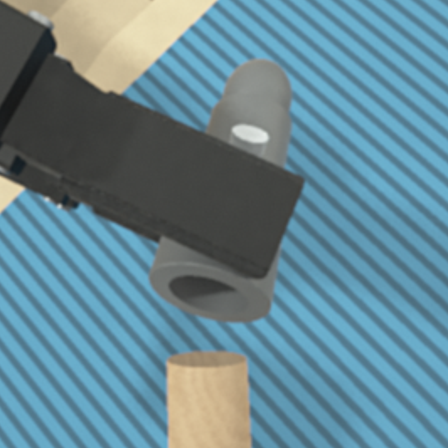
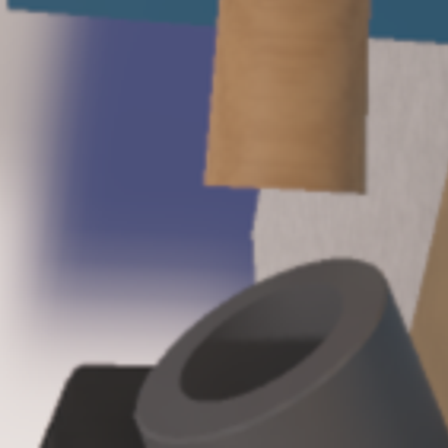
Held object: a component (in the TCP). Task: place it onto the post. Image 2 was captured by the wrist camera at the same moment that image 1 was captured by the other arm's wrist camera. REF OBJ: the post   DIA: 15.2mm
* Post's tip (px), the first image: [206, 358]
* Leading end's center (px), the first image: [208, 295]
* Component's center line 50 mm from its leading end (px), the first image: [253, 111]
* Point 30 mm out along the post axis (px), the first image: [201, 201]
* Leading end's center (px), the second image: [262, 338]
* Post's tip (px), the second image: [285, 189]
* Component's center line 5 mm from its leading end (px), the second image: [284, 395]
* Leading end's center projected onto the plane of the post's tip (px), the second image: [270, 188]
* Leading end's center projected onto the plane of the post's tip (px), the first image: [210, 360]
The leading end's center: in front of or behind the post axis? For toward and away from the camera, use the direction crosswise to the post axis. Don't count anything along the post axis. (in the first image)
In front
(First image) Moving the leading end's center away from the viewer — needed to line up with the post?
Yes
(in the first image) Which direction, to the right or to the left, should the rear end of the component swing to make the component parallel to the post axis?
Left
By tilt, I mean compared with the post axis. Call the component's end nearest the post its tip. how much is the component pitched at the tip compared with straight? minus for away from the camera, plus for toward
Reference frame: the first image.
+29°
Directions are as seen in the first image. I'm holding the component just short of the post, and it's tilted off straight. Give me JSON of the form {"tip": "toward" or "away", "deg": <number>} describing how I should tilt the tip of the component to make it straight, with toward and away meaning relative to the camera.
{"tip": "away", "deg": 29}
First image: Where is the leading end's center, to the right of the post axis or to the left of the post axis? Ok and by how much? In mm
Right, 0.6 mm
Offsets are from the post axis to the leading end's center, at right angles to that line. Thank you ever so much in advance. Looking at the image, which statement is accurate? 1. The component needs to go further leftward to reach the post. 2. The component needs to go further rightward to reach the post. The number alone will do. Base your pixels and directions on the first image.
1
